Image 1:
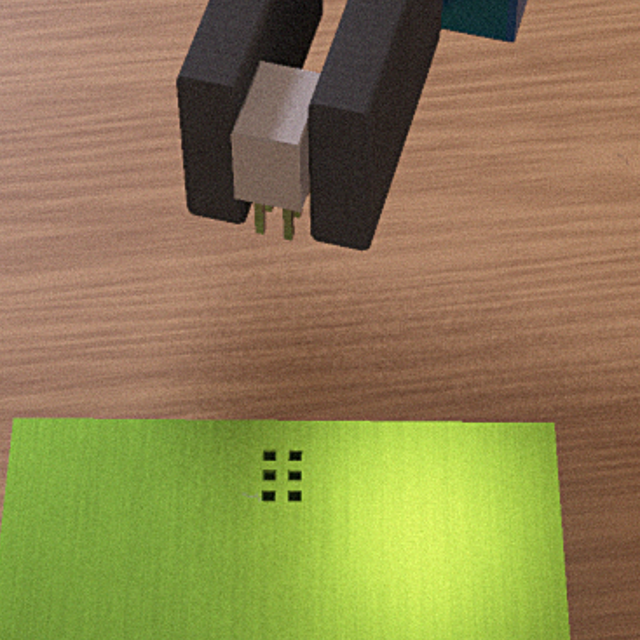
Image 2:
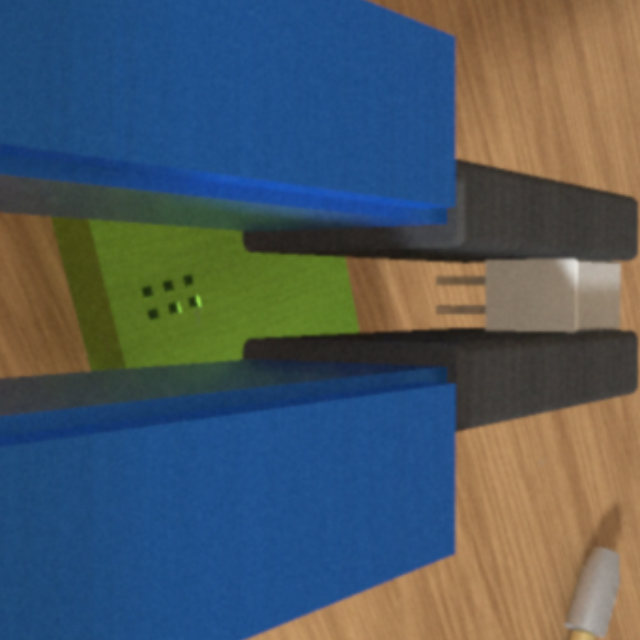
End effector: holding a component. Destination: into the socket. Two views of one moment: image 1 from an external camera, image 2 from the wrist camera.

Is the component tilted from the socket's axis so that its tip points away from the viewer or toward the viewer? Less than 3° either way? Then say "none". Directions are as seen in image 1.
away
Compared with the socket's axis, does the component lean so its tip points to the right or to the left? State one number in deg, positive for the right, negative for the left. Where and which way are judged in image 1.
1
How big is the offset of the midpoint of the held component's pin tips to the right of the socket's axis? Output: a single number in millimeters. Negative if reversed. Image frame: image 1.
0
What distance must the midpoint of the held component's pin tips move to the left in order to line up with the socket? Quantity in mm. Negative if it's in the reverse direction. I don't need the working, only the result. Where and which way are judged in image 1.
0
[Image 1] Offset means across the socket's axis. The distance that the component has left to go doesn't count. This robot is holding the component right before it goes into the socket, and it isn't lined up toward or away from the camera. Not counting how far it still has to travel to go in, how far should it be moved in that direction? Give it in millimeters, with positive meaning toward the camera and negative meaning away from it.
-2 mm
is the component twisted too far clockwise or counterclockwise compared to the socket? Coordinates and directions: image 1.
clockwise
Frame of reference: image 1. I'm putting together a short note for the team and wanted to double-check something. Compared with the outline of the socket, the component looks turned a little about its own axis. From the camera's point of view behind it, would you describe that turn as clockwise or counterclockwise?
Clockwise
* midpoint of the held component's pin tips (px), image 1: (283, 211)
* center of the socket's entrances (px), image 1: (282, 475)
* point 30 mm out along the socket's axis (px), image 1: (281, 332)
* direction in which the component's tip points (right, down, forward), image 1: [-0.01, 0.59, 0.81]
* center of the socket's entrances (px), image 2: (171, 297)
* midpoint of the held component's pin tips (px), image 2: (455, 295)
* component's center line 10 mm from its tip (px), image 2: (525, 295)
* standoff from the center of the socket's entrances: 54 mm
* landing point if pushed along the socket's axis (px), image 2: (181, 292)
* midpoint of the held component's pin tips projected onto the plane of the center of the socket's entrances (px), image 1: (283, 486)
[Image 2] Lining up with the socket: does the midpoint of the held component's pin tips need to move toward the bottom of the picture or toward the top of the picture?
down
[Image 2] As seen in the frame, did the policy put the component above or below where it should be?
Above
